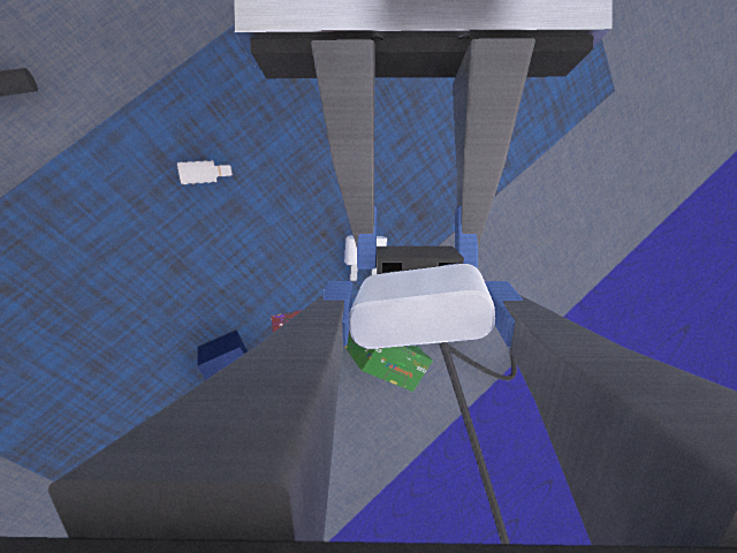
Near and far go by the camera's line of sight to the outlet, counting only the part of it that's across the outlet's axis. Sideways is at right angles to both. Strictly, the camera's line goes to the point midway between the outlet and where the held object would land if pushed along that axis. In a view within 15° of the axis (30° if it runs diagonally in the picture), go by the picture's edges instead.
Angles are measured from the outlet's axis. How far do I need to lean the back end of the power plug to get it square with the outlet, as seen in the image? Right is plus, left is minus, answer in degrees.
8°

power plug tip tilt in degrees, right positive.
8

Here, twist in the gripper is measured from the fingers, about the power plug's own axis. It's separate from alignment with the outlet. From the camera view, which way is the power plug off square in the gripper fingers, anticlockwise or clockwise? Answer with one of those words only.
anticlockwise

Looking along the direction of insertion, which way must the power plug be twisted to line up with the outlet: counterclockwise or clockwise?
clockwise
